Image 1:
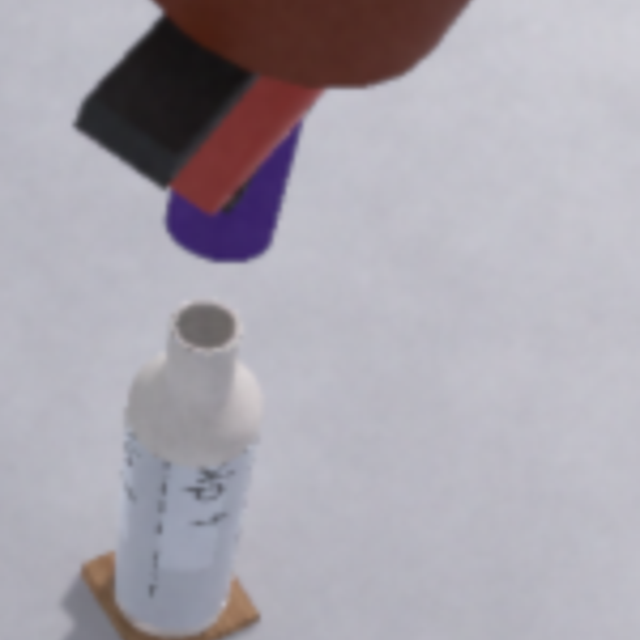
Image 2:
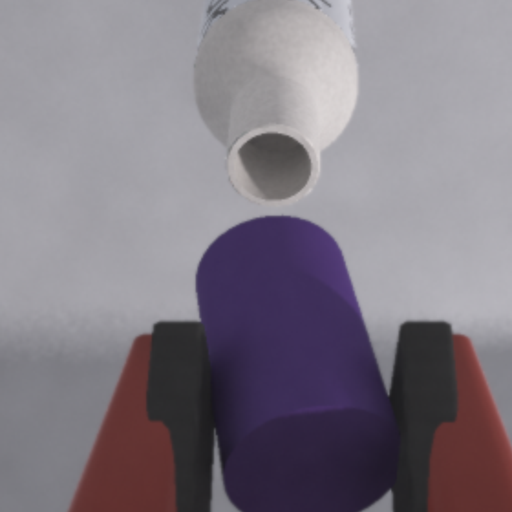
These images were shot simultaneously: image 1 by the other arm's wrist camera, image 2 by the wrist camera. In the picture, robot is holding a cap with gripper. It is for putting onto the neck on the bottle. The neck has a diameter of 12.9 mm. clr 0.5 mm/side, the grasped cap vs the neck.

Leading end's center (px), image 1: (218, 228)
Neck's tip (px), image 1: (206, 325)
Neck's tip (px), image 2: (272, 167)
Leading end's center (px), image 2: (270, 277)
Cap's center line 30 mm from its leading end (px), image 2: (314, 468)
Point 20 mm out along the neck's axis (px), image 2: (270, 255)
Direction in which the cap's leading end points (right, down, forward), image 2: [-0.16, -0.71, 0.69]
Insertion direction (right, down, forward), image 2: [0.00, -0.71, 0.71]
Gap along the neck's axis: 24 mm
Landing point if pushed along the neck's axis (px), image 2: (273, 167)
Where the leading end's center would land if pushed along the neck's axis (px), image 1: (206, 324)
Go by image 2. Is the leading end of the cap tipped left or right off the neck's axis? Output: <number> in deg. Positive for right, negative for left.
-9
